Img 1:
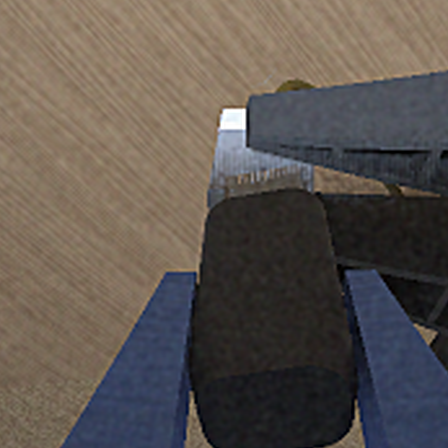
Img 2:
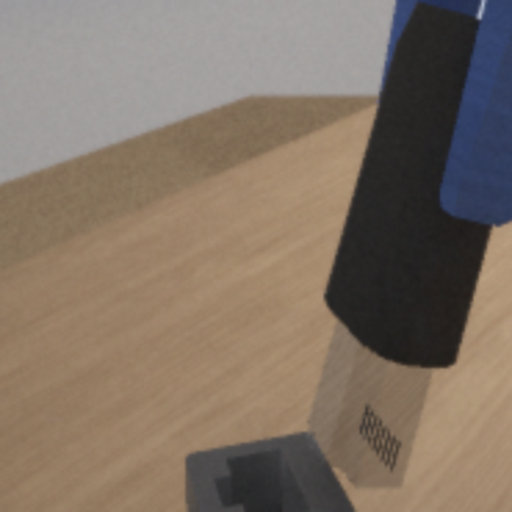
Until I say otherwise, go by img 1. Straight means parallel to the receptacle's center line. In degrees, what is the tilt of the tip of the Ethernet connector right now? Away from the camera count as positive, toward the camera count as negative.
+18°

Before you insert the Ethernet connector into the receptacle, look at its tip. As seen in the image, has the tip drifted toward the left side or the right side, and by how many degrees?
The left side, 3 degrees

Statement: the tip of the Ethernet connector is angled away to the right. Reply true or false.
false

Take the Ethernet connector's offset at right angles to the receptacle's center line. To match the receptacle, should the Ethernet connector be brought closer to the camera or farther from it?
Farther

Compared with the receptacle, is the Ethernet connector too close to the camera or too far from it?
Too close

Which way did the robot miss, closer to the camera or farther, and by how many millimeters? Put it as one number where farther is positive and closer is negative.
-10.6 mm

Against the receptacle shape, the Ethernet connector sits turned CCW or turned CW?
CCW

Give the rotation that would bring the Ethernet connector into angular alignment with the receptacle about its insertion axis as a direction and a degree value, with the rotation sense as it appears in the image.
clockwise 10 deg

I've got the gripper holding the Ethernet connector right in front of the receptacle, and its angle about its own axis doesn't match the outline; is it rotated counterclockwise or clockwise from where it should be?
It's rotated 10° counterclockwise from where it should be.
